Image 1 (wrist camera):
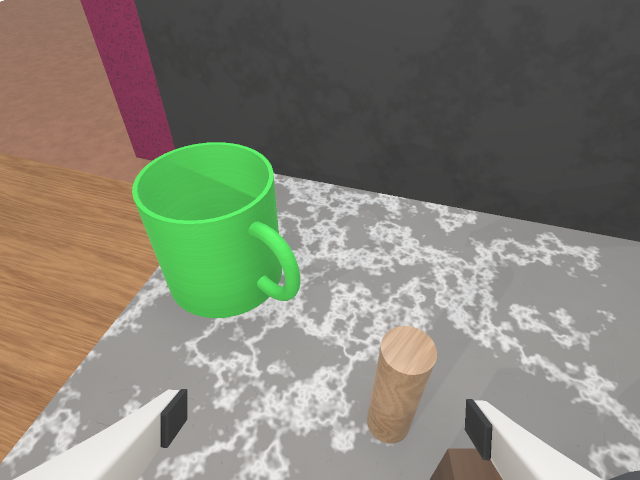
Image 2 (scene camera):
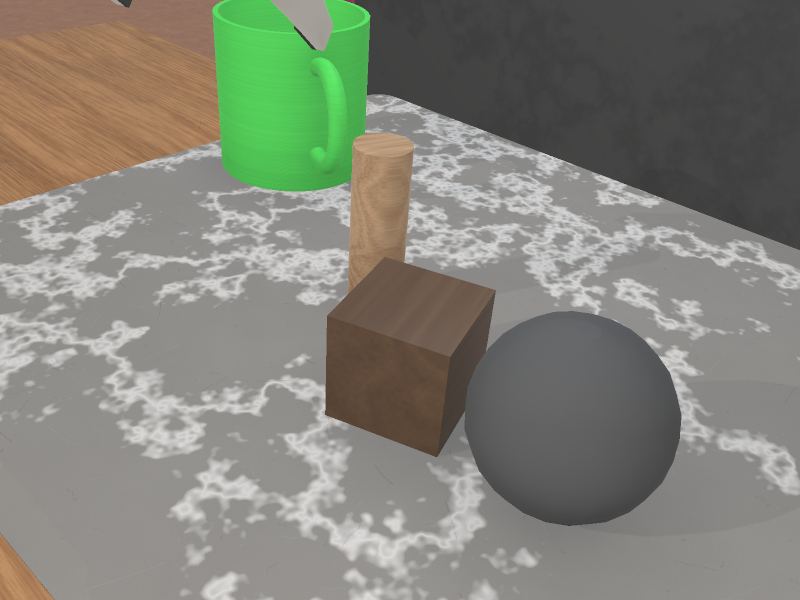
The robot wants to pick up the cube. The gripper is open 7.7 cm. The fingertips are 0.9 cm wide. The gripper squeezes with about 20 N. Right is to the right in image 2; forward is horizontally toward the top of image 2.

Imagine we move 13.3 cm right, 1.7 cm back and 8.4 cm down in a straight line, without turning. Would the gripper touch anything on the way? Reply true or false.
false
